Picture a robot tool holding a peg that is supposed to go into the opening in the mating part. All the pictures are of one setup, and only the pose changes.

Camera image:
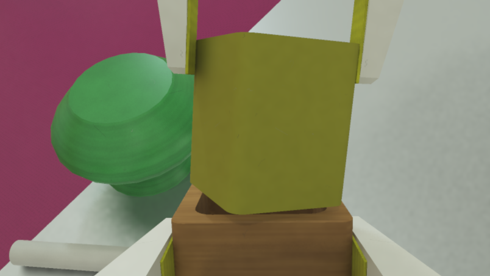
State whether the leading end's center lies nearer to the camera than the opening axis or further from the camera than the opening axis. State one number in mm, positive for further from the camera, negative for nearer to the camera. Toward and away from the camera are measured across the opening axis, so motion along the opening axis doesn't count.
-13.5
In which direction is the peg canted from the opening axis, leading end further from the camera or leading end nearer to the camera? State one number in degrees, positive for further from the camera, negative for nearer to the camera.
-1
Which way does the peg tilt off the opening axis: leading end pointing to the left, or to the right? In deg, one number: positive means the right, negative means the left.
-5
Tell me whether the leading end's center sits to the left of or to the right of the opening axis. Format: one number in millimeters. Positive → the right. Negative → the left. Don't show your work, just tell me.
0.4
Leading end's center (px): (260, 191)

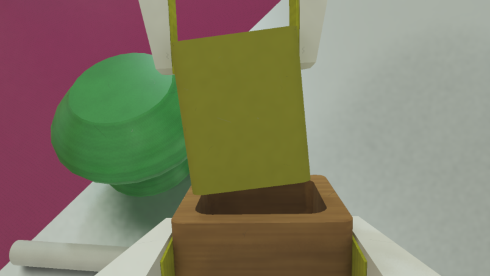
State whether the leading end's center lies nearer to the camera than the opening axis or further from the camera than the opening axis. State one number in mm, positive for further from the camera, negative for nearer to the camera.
-2.0
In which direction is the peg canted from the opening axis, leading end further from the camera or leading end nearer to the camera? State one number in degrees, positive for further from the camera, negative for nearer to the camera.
0
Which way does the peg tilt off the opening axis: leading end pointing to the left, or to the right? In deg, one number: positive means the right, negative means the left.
5
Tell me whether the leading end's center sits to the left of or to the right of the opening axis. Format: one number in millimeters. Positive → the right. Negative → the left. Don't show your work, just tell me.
-3.2
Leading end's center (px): (248, 174)

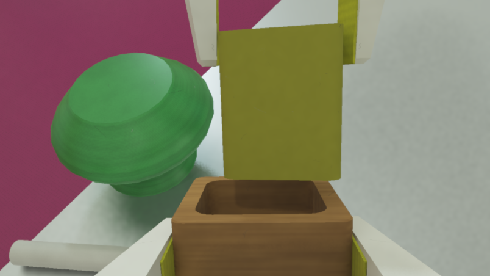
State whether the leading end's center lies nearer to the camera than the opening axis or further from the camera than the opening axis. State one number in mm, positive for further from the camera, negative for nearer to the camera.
2.0
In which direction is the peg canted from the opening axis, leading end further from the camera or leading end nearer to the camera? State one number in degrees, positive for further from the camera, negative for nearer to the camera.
0
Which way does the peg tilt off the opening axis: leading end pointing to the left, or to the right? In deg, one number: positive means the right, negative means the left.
0
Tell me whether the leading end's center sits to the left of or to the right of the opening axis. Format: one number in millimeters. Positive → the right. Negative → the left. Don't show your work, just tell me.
7.5
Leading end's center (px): (283, 166)

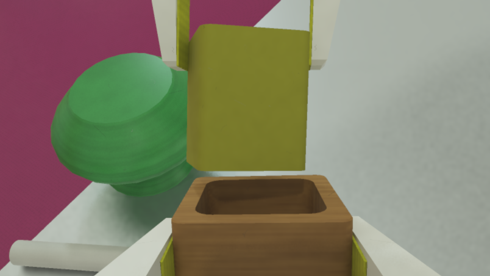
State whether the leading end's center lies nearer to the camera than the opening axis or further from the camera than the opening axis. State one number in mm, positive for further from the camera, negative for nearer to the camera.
5.6
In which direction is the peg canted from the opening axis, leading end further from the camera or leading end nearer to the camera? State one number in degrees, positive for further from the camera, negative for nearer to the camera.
-7
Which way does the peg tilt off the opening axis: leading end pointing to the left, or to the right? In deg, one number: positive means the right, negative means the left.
-3
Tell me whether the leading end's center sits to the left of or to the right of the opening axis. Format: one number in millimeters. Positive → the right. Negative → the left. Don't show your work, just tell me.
-5.5
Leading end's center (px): (241, 165)

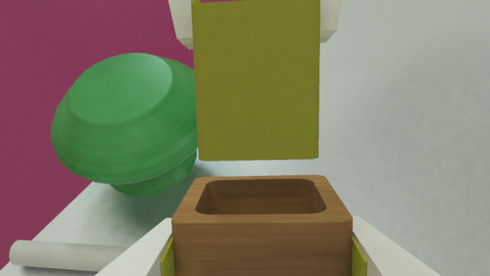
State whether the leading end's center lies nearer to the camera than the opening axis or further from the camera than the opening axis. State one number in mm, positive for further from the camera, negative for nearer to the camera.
-1.3
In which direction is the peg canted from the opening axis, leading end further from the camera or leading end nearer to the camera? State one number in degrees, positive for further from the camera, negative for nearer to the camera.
0
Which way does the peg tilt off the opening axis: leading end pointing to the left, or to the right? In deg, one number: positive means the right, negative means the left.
0
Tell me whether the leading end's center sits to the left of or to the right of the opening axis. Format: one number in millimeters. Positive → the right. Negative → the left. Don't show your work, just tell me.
-0.2
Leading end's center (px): (257, 149)

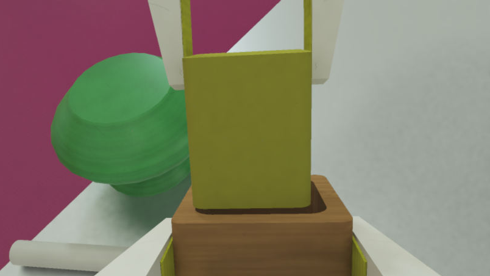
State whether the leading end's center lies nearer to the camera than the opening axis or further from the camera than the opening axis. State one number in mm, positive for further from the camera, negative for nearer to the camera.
-1.8
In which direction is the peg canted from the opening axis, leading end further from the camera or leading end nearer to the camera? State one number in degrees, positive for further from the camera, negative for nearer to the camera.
4
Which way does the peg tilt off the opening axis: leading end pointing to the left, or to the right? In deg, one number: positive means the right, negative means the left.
0
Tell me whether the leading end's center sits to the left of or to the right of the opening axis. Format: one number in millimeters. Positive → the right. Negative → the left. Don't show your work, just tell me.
-2.4
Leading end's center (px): (251, 187)

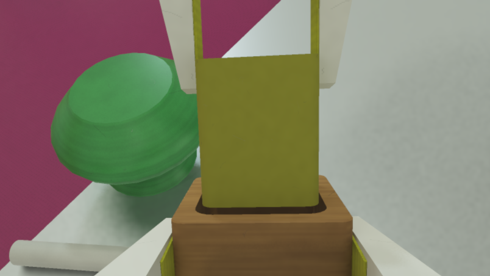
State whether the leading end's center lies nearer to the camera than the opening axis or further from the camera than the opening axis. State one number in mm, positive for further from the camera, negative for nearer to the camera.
0.0
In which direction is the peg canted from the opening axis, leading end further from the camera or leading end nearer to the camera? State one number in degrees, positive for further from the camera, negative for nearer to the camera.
0
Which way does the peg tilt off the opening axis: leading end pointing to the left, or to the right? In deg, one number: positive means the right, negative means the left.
0
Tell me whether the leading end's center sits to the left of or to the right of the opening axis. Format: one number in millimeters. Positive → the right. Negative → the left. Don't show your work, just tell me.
0.0
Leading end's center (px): (259, 190)

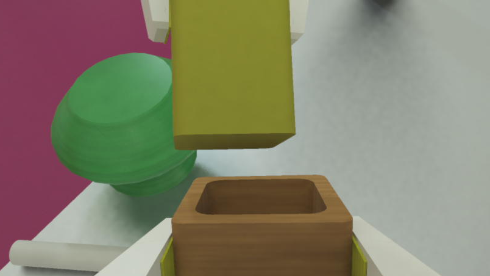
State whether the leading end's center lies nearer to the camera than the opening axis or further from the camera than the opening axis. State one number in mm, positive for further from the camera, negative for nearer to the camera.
-4.3
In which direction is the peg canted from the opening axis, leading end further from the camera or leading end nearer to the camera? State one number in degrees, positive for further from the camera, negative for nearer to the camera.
-17
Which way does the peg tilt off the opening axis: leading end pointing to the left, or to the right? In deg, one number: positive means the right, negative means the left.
0
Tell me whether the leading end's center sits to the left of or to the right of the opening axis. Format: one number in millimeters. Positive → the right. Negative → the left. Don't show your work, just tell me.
-8.5
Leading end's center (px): (229, 142)
